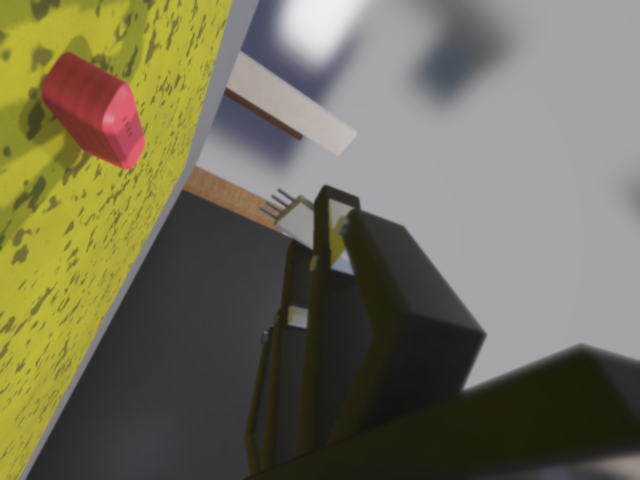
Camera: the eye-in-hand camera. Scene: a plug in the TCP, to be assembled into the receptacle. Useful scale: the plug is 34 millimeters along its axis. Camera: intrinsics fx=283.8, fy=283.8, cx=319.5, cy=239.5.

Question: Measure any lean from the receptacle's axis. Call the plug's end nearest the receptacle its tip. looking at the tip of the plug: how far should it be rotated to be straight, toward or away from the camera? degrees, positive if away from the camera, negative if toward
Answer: +6°
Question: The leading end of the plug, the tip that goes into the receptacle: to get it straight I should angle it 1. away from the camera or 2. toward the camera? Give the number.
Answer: 1
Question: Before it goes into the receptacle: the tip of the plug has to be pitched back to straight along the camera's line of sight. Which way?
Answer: Away from the lens
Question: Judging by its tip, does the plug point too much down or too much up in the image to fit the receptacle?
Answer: up
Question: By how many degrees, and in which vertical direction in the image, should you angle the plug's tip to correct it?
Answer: 8° down
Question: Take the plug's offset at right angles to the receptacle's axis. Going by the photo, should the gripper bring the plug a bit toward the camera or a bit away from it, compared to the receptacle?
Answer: A bit toward the camera, 1.8 mm.
